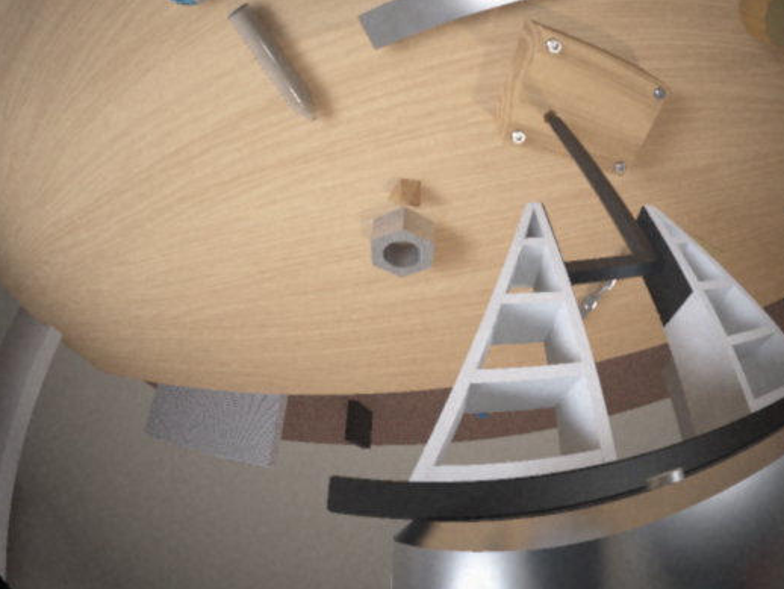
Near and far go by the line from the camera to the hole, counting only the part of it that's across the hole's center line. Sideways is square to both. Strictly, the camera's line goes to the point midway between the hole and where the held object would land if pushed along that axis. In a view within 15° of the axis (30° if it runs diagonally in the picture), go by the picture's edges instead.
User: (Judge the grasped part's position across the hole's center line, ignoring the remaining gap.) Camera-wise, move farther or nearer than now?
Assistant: Nearer
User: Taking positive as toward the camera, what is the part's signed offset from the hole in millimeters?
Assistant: -1.4 mm
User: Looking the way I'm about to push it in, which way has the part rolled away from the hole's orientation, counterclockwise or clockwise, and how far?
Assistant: Counterclockwise, 16°.
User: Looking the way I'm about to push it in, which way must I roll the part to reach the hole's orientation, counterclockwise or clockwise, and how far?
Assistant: Clockwise, 16°.
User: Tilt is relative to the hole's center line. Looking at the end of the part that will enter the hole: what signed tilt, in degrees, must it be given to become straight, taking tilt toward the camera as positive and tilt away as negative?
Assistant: -2°
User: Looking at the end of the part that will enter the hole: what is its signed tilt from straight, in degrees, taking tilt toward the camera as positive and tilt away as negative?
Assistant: 2°
